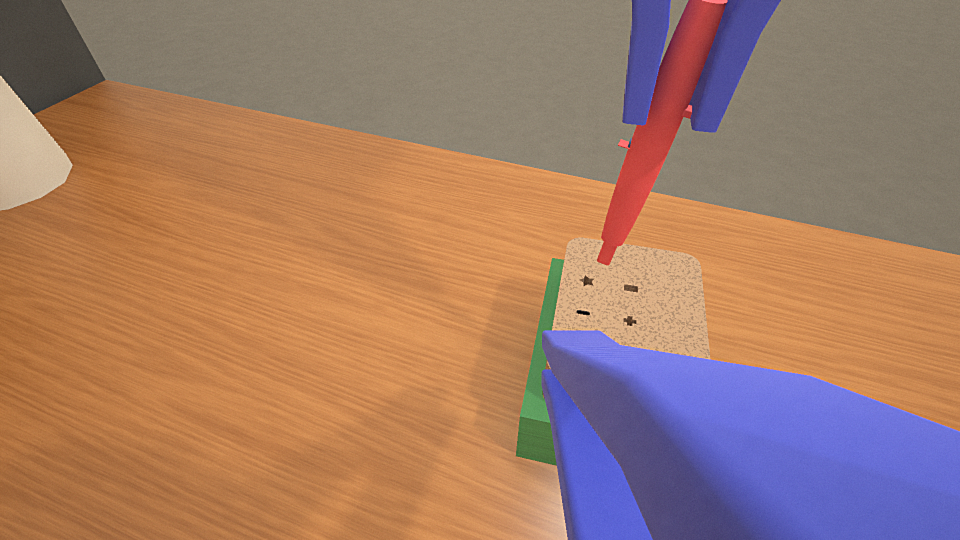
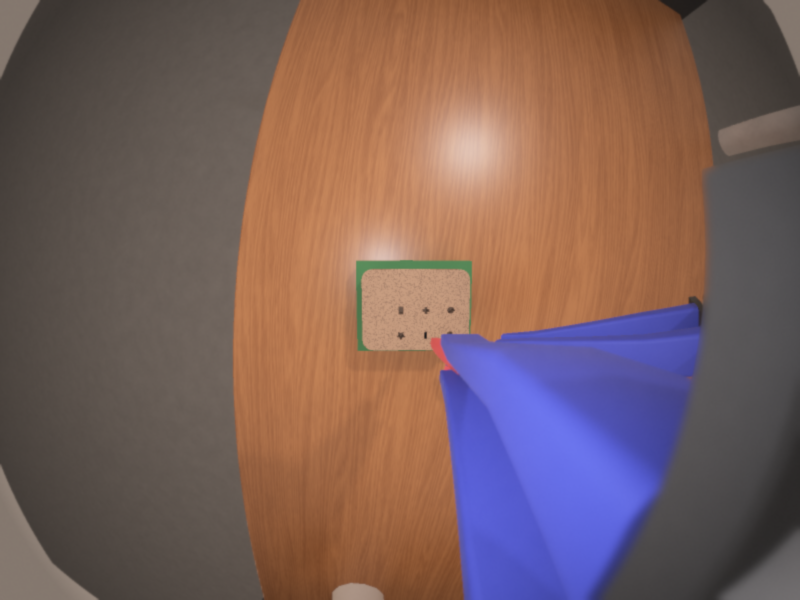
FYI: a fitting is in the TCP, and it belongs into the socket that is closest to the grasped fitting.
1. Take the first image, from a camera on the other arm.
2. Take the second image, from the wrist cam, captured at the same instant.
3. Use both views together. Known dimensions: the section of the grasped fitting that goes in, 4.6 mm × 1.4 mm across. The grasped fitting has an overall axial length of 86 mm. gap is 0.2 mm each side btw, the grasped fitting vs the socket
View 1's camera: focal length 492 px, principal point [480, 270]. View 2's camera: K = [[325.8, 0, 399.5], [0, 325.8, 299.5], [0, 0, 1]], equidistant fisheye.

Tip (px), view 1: [603, 262]
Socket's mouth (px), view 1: [583, 312]
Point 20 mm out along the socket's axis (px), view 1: [591, 276]
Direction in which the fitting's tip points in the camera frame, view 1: [-0.06, 0.63, 0.77]
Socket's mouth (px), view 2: [425, 335]
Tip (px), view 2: [431, 341]
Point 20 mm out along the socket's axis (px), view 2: [428, 342]
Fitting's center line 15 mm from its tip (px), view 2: [436, 344]
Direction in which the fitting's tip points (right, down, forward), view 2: [-0.09, -0.02, 1.00]
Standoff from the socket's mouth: 28.7 mm
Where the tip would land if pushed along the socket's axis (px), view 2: [427, 331]
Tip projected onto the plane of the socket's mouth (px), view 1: [590, 316]
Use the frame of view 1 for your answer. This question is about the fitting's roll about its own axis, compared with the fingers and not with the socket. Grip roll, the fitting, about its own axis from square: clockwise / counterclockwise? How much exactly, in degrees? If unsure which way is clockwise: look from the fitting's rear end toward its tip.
12° clockwise
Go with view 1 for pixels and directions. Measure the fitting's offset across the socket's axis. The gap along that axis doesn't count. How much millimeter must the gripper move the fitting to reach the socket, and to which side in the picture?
2.9 mm to the left
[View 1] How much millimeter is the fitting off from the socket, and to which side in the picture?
2.9 mm to the right
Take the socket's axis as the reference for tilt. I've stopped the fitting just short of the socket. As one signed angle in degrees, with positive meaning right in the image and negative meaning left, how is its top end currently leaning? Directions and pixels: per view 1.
6°
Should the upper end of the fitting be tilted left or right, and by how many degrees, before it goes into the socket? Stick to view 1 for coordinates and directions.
Left, 6 degrees
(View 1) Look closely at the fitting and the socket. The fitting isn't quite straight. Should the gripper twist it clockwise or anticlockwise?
anticlockwise
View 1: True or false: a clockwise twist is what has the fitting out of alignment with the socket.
True
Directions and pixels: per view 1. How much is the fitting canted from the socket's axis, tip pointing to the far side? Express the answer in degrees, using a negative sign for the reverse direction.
4
